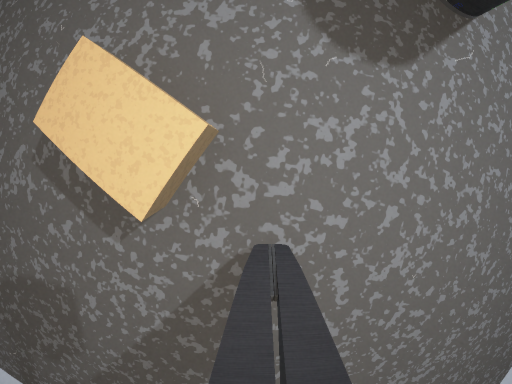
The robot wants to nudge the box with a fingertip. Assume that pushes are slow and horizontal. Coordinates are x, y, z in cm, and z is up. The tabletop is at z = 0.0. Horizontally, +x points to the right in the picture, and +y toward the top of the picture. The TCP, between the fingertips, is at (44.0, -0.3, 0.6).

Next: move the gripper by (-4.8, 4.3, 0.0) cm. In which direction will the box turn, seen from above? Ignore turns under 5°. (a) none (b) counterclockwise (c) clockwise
a
